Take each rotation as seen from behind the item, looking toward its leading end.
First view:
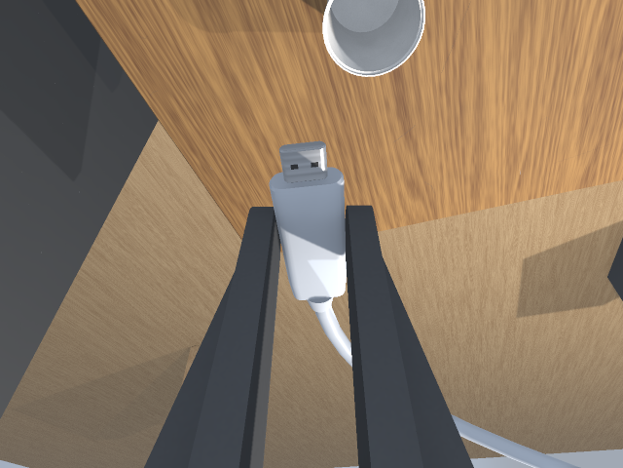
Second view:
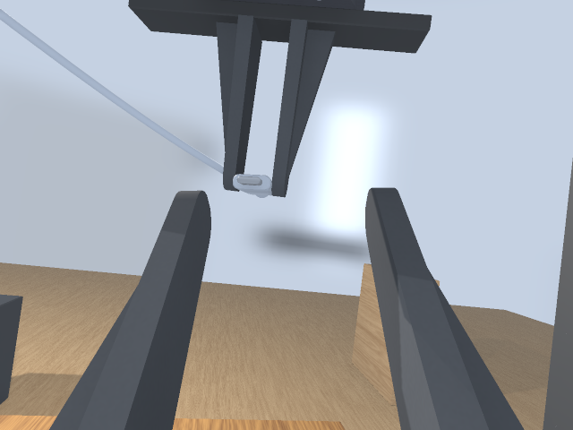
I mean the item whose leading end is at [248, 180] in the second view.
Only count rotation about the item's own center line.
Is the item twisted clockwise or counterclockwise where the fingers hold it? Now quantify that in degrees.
clockwise, 5°
